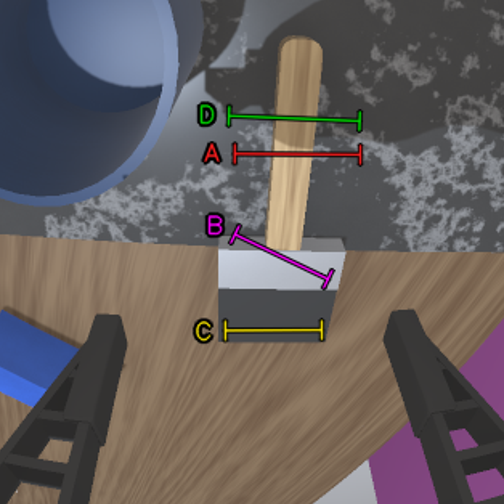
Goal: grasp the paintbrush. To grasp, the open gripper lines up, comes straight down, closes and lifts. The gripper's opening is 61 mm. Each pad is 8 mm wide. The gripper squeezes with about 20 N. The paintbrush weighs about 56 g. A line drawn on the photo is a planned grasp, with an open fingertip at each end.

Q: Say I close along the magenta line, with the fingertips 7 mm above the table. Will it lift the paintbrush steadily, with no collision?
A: No.
